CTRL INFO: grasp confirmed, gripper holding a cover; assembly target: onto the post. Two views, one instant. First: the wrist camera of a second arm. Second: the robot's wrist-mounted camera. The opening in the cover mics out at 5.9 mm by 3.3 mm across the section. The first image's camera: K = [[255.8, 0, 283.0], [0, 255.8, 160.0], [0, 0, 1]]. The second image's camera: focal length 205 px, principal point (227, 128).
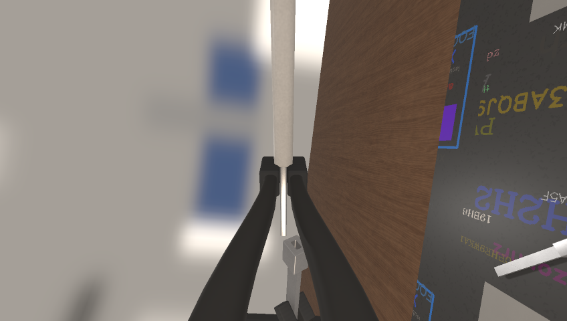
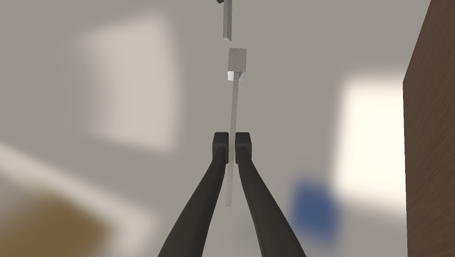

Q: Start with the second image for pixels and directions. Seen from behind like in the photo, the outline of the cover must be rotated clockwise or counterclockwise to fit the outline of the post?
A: counterclockwise
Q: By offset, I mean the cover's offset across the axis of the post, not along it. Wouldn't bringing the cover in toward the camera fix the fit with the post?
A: No
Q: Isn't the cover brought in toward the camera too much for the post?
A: Yes
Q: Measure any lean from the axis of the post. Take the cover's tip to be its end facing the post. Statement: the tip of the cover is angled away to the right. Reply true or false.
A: true
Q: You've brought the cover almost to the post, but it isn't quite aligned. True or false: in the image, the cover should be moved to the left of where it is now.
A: True
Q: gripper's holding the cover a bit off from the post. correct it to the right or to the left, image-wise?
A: to the left
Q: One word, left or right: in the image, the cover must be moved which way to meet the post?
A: left
